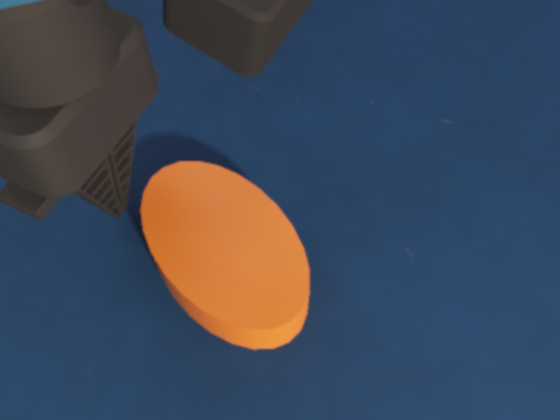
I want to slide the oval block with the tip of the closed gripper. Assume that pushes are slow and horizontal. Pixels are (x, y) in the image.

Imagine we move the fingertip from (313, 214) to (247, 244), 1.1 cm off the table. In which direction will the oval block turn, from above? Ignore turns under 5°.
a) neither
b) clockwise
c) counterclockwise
a

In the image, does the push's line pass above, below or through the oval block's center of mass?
Through it

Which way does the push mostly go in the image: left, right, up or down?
left
